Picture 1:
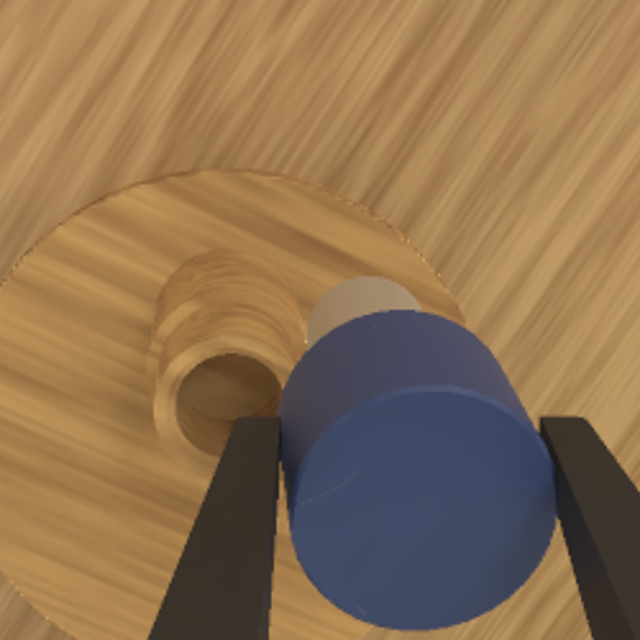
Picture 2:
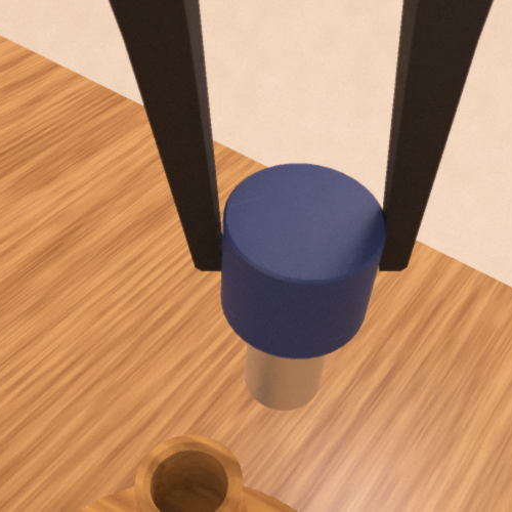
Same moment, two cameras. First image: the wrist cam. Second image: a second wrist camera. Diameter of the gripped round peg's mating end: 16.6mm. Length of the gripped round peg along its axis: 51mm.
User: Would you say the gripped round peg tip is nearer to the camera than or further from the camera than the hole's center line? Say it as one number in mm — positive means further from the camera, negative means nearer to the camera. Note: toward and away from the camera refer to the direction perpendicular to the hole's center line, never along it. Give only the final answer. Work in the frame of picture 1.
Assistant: -13.1
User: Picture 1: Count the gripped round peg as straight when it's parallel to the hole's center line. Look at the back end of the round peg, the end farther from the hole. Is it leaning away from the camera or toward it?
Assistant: Away
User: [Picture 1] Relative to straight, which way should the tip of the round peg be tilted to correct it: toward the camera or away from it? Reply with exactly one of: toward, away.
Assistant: away
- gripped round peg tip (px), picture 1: [366, 333]
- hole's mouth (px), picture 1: [230, 409]
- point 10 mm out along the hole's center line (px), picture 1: [231, 433]
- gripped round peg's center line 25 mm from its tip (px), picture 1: [391, 408]
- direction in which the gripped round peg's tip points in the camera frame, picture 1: [-0.09, -0.27, 0.96]
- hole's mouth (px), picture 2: [189, 481]
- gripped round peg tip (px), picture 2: [282, 376]
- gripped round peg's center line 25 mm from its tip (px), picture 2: [292, 308]
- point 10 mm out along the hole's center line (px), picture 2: [188, 457]
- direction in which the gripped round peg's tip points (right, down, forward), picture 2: [-0.09, 0.66, 0.75]
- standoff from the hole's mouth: 17.0 mm
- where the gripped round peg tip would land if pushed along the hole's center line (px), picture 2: [277, 419]
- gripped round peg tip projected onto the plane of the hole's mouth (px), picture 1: [354, 300]
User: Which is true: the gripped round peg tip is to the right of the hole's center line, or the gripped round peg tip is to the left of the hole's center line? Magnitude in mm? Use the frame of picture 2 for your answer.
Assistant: 19.0 mm right
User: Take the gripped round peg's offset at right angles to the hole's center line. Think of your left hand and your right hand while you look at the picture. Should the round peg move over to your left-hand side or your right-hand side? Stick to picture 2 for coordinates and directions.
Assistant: It should move over to the left-hand side.
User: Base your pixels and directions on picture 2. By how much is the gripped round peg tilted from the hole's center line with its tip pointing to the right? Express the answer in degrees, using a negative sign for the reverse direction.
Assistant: 0
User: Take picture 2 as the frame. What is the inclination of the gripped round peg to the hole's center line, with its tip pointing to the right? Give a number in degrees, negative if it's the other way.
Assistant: 0
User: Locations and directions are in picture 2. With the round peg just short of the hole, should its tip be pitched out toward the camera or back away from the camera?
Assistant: Out toward the camera
